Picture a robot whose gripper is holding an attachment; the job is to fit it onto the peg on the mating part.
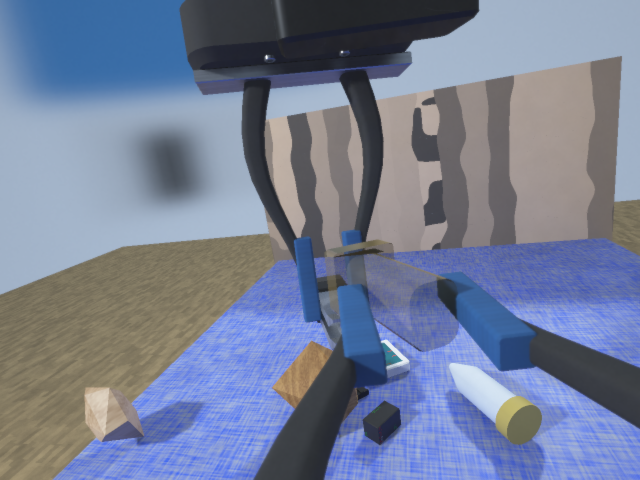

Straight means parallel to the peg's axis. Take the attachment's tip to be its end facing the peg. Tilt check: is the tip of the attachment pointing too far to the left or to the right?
left
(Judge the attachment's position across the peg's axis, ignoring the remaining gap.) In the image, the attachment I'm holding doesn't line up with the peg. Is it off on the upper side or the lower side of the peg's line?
upper
